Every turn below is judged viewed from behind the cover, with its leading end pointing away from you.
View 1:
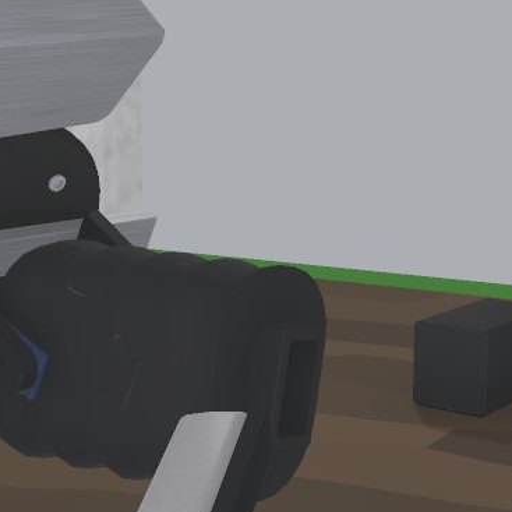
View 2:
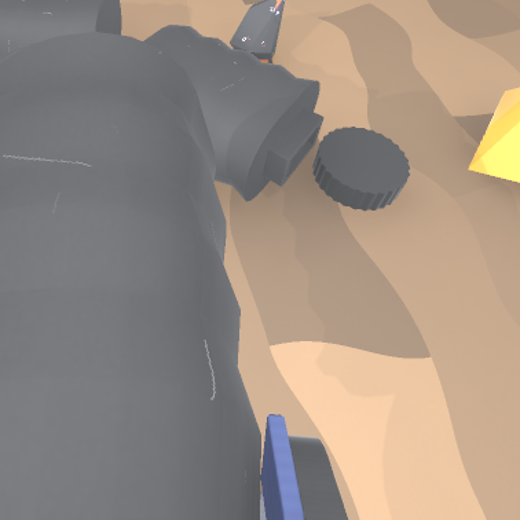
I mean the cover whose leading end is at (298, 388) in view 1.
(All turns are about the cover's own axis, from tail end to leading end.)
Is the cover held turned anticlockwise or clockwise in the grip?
Anticlockwise
